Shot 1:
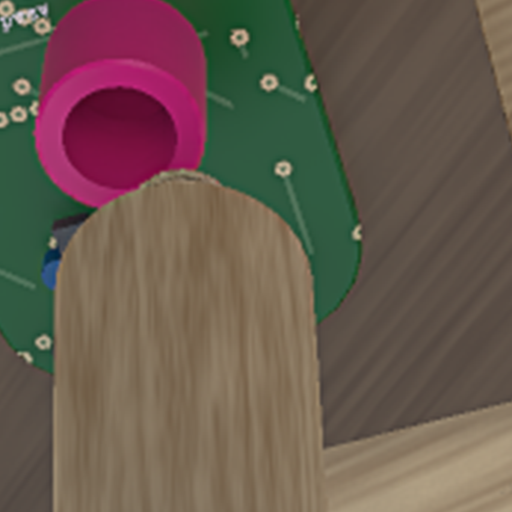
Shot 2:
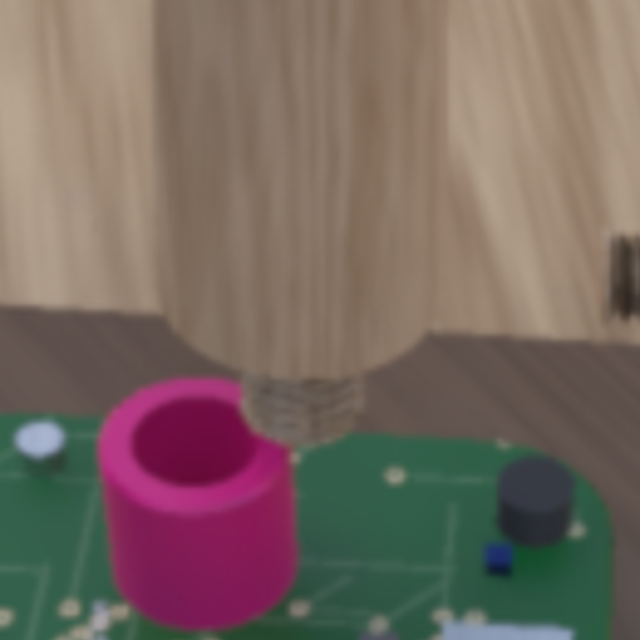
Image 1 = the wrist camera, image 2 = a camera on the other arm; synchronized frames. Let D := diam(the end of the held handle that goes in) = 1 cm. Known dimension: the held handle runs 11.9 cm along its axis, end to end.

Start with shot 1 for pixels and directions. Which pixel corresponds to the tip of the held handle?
[181, 213]
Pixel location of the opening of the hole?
[119, 138]
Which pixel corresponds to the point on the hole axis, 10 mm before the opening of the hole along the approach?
[115, 192]
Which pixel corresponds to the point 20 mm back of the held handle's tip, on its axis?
[185, 333]
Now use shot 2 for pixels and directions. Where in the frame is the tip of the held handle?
[302, 407]
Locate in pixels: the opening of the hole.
[195, 440]
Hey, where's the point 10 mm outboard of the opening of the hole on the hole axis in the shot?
[187, 352]
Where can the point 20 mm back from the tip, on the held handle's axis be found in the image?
[301, 221]
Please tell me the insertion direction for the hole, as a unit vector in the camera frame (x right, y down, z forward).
[-0.09, 0.67, 0.74]
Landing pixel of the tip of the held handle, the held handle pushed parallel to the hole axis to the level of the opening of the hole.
[302, 419]
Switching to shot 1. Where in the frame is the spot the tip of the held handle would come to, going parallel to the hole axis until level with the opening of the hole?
[182, 206]
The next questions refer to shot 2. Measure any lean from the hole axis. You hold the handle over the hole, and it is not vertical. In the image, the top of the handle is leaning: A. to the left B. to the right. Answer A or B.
B
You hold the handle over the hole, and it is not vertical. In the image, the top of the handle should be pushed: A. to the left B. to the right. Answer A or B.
A
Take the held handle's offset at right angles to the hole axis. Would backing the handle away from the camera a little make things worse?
Yes
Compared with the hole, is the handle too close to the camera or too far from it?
Too far
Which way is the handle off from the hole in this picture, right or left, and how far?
Right, 9 mm
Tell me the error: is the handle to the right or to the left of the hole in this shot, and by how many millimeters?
To the right, 9 millimeters
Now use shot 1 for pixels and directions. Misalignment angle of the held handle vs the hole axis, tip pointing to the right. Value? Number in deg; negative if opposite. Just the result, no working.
-1
